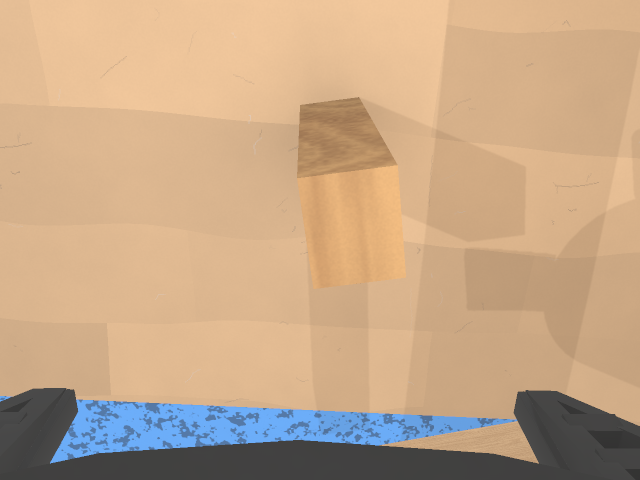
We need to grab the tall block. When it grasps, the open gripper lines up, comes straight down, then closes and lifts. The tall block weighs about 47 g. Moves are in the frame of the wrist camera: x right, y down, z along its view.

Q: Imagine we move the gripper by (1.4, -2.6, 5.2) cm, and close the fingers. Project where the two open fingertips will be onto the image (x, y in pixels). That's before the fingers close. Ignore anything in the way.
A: (226, 235) and (500, 239)

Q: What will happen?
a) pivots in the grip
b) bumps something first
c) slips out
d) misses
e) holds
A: d

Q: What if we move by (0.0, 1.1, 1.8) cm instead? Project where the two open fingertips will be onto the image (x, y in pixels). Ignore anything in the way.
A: (118, 434) and (482, 434)

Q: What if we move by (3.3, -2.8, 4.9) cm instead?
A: (300, 225) and (578, 229)

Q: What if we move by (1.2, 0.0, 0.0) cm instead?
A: (158, 399) and (593, 401)

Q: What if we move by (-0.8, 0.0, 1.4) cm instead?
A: (64, 377) and (442, 379)

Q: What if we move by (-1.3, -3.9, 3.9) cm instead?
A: (95, 174) and (397, 179)
